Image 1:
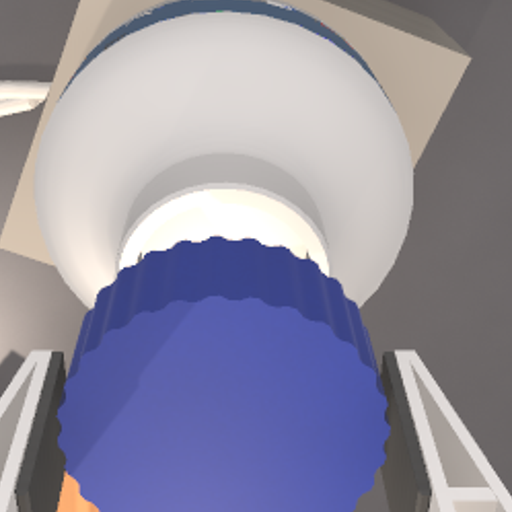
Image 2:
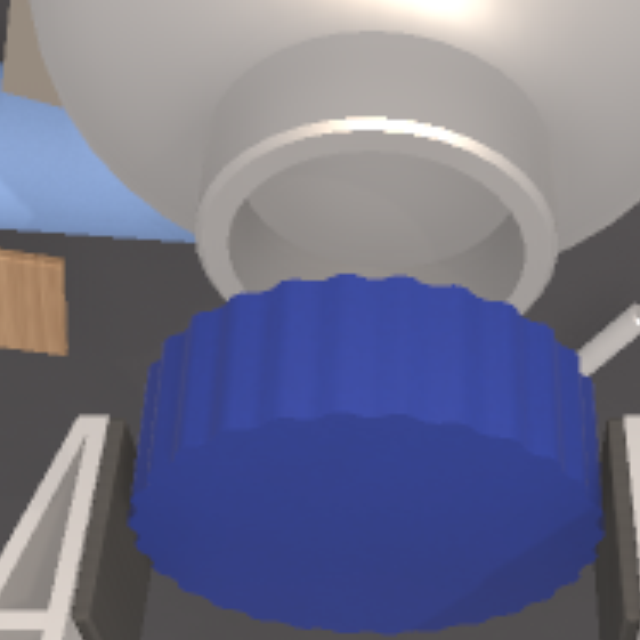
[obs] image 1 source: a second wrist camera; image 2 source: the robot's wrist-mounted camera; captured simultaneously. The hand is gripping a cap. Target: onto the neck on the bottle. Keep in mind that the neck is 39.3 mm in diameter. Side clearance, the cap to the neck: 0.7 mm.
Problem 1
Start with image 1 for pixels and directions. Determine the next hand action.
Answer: It's lined up and straight, so push it straight on.
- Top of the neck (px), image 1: (223, 283)
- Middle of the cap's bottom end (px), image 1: (223, 364)
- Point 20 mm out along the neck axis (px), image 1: (224, 360)
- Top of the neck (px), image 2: (377, 259)
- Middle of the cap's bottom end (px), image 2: (372, 417)
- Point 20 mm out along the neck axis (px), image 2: (372, 413)
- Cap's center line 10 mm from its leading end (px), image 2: (369, 504)
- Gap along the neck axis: 20.6 mm
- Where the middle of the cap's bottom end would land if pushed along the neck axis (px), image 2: (377, 257)
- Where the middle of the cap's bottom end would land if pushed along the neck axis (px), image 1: (223, 284)
